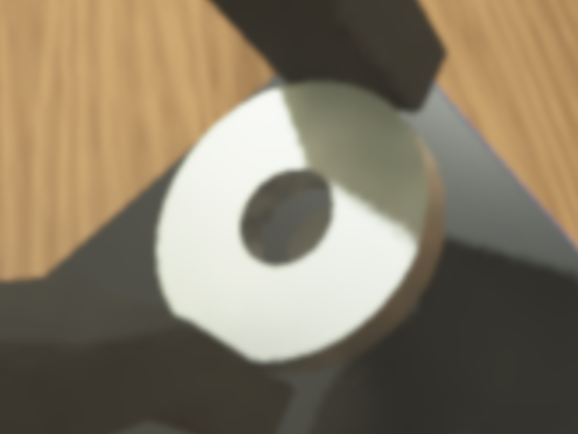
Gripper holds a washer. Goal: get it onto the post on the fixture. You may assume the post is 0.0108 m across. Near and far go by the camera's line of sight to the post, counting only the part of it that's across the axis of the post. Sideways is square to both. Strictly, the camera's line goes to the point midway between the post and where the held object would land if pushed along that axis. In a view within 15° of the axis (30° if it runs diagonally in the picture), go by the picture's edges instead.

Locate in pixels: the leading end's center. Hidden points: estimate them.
(308, 236)

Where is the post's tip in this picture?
(325, 244)

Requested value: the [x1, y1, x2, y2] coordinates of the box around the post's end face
[288, 206, 363, 283]

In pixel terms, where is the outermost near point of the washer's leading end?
(403, 320)

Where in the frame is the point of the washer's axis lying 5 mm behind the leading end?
(290, 220)

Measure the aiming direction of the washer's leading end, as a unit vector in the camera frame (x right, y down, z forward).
[0.48, 0.33, 0.81]

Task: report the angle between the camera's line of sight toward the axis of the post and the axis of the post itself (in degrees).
35°

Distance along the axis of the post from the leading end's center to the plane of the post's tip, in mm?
4.4 mm

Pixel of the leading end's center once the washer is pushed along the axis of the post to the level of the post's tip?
(323, 249)

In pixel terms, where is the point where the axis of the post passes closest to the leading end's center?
(310, 232)
